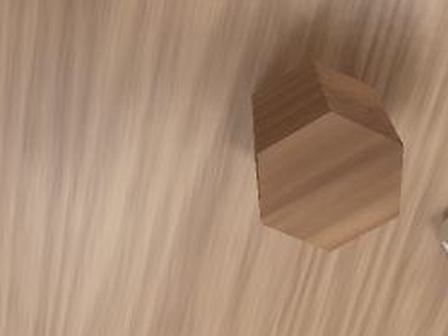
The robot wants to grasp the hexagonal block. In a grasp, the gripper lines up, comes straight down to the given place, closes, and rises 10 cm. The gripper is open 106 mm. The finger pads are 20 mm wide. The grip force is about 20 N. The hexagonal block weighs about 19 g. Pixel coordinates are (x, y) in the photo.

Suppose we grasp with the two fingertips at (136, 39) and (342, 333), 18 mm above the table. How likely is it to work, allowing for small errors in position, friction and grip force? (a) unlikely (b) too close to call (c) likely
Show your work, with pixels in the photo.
Way in: clear.
The fingers overlap it by 16 mm from their tips.
They only catch its edge, so the first finger pushes it aside.
Answer: a
